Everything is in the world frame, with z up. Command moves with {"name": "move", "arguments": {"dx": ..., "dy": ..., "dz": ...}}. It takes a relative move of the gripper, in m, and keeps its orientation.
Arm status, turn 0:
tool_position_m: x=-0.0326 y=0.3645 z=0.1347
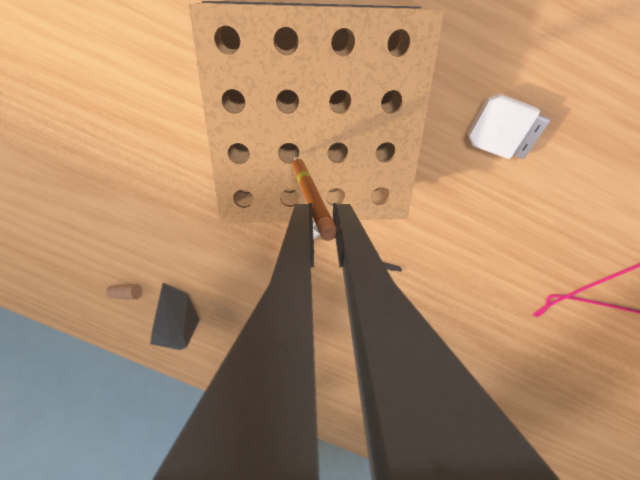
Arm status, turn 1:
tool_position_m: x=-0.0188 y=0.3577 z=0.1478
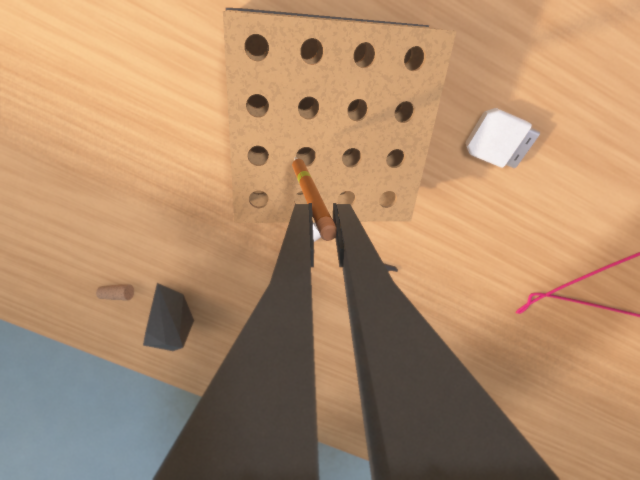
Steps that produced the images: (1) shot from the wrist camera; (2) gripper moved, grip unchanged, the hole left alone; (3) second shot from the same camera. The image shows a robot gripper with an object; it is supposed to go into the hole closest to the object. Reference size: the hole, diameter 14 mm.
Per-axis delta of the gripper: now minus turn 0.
x=0.0138 y=-0.0068 z=0.0131
